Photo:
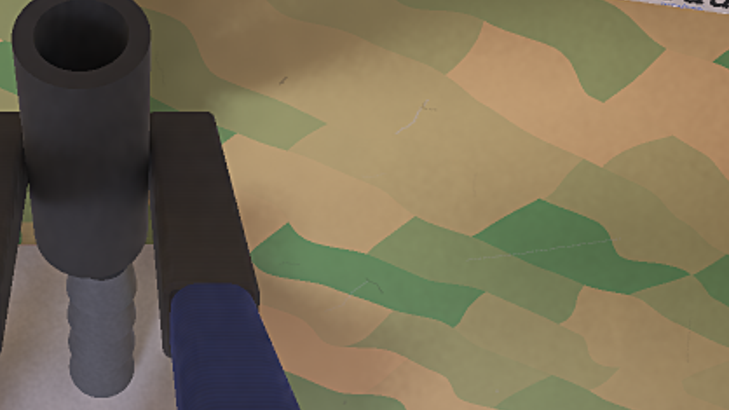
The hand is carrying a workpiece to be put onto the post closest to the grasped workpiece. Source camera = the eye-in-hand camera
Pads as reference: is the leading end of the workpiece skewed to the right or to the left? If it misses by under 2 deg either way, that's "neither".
neither
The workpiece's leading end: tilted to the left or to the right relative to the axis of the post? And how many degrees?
Right, 1 deg
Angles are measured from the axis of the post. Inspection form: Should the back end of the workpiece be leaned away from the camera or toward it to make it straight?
The back end should be leaned 4° away from the camera.
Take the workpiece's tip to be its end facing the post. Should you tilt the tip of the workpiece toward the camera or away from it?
toward
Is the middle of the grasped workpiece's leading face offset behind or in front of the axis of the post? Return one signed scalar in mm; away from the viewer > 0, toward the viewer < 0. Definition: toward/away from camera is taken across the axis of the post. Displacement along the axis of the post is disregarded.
0
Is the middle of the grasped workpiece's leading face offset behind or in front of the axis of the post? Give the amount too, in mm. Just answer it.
0 mm
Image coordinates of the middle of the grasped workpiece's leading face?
[91, 227]
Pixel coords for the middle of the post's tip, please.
[101, 255]
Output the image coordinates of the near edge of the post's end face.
[101, 280]
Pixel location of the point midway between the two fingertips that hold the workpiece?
[88, 138]
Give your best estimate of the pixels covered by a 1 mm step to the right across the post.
7.3
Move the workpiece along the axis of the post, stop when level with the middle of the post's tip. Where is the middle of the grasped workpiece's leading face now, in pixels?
[91, 256]
